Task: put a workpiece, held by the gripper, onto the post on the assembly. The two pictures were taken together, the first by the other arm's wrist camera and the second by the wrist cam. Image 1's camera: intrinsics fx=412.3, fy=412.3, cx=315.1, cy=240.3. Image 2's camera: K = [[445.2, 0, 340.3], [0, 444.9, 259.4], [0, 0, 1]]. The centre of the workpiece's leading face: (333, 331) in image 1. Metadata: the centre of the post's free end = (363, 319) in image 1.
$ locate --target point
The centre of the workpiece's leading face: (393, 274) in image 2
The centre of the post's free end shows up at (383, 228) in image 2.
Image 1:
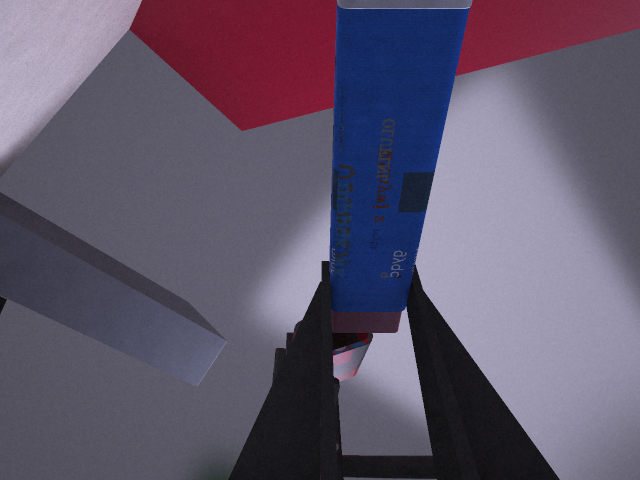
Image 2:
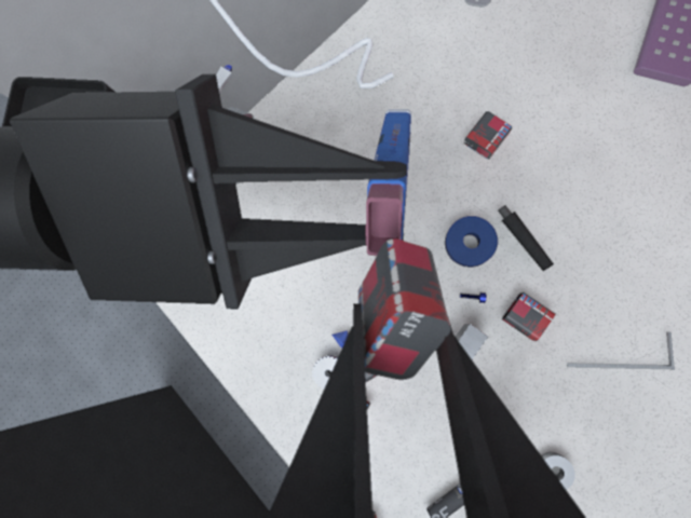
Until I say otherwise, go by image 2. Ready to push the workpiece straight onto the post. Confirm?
No. Swing the workpiece's tail end 9° to the left and 6° nearer to the camera, pivoting on its leading end. Turn it 22° anticlockwise, as seen from its tail end. Shift the workpiece 5.3 mm to the left and 9.3 mm nearer to the camera. Then guide it straight on.

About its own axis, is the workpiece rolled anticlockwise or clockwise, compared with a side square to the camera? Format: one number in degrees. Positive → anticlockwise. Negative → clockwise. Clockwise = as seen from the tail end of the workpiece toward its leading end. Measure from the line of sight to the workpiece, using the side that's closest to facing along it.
-30

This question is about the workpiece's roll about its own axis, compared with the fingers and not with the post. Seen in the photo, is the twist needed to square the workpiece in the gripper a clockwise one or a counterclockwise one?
It's a counterclockwise twist.

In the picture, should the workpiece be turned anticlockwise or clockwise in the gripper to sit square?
anticlockwise
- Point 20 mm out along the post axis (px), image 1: (359, 353)
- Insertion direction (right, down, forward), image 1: [0.00, -0.76, -0.65]
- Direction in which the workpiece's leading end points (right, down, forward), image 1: [0.12, -0.65, -0.75]
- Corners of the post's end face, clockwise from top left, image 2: (366, 197), (401, 198), (399, 257), (366, 255)
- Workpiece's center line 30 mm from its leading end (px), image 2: (403, 348)
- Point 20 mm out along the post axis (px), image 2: (378, 261)
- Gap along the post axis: 12.9 mm
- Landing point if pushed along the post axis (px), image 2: (395, 253)
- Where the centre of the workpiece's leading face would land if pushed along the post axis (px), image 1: (334, 309)

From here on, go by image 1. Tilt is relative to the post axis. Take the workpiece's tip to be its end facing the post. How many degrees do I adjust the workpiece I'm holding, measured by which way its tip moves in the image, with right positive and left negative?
-8°

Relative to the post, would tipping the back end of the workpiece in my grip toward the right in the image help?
Yes
